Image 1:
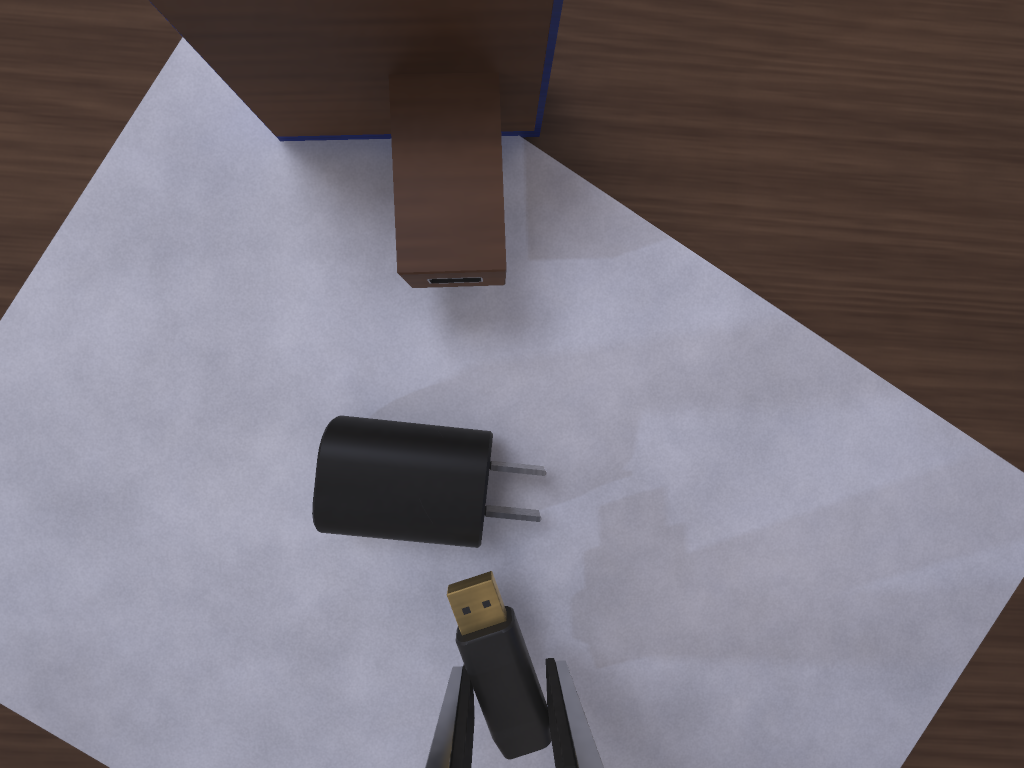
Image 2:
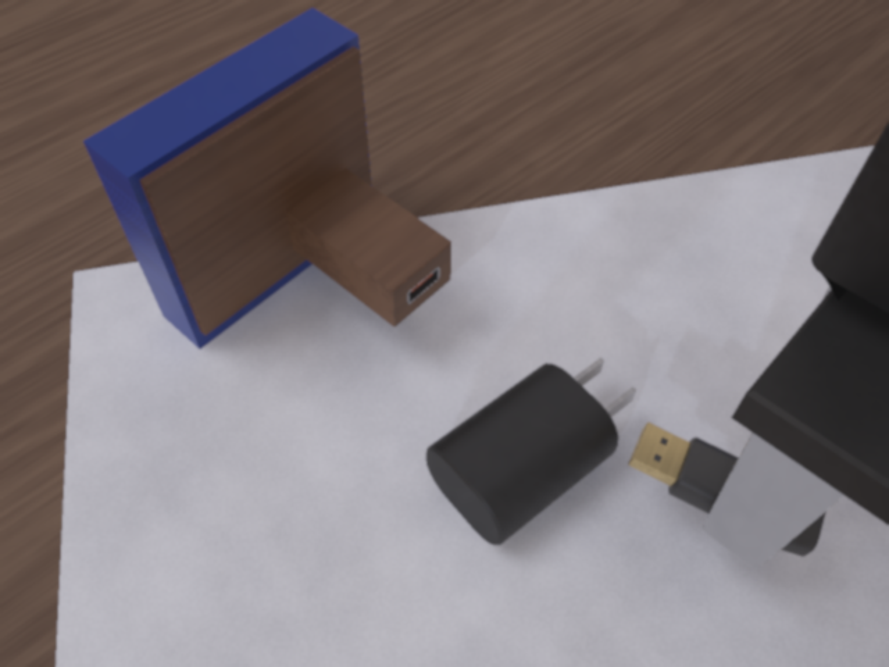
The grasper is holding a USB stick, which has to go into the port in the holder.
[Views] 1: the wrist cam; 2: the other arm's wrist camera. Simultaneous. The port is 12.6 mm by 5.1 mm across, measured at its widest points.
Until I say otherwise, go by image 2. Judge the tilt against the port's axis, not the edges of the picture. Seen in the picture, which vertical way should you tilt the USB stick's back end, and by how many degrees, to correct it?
Down, 10°

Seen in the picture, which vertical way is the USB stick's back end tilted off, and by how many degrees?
Up, 10°

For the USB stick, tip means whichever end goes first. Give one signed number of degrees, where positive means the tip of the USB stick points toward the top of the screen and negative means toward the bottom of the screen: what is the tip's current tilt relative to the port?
-10

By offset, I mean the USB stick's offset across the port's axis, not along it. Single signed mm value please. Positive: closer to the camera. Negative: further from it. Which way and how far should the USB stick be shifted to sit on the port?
1

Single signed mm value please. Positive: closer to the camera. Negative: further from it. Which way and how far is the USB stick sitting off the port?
-1

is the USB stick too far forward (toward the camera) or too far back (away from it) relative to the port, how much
too far back, 1 mm

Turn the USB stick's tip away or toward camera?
away

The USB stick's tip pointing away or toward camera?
toward

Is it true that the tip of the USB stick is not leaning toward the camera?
No
